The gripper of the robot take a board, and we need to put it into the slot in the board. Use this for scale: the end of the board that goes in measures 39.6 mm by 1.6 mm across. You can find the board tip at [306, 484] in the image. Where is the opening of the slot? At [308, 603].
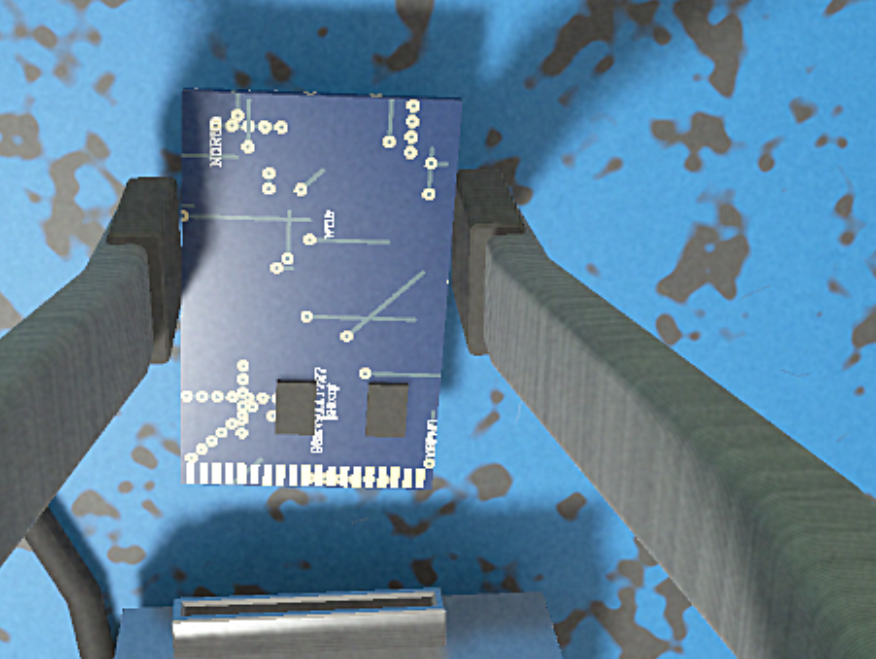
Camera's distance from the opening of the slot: 23.0 cm
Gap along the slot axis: 22 mm
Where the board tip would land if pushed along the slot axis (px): [310, 602]
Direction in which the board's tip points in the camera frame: [-0.05, 0.94, 0.35]
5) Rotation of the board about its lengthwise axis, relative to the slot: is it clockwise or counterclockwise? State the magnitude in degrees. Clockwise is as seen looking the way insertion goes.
1 degree clockwise
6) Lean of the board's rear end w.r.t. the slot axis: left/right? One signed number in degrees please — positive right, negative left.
4
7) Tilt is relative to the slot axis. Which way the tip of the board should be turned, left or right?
It should be turned to the right.
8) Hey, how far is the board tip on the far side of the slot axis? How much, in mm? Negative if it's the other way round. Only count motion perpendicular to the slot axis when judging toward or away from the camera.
0
